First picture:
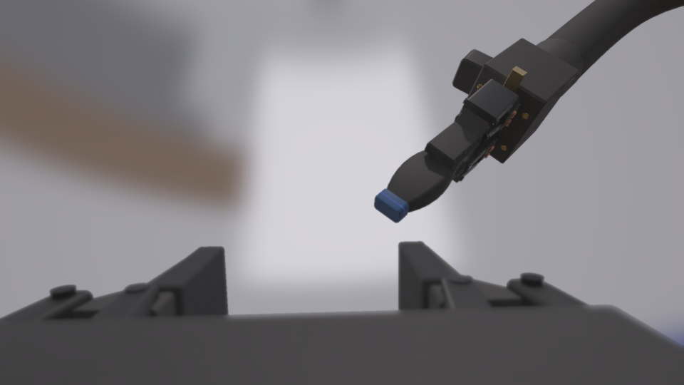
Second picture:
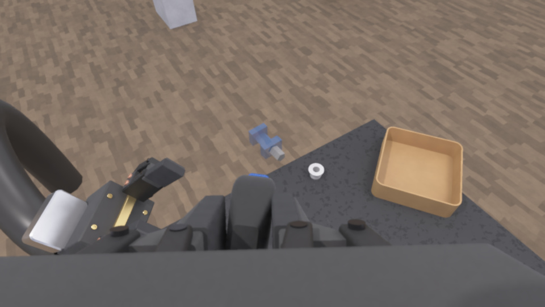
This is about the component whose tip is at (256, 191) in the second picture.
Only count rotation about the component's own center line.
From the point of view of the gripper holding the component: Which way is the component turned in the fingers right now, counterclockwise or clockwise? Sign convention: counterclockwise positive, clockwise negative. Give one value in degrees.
-9

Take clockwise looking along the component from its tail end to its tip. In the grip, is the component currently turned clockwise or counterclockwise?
Clockwise
